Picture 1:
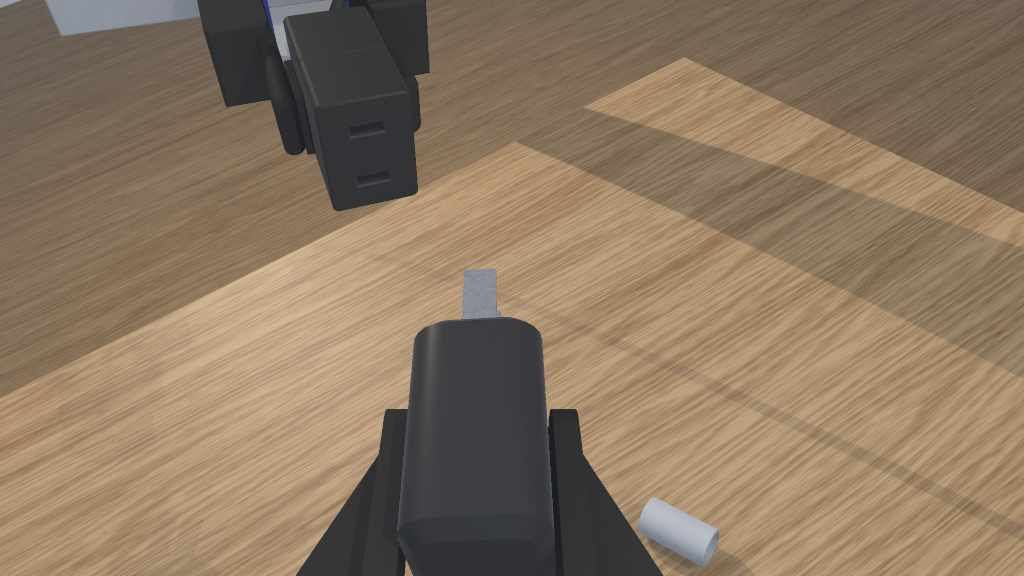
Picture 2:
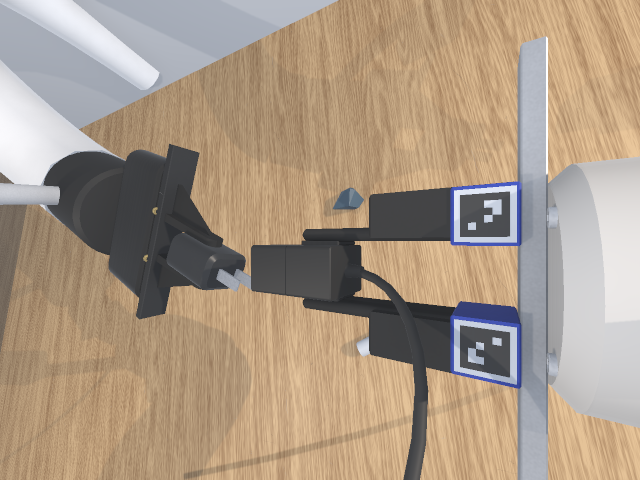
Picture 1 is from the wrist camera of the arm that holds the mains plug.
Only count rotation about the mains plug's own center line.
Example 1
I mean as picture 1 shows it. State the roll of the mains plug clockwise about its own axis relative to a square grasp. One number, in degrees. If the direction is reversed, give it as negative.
-6
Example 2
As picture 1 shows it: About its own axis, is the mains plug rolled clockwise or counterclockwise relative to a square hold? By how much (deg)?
6° counterclockwise
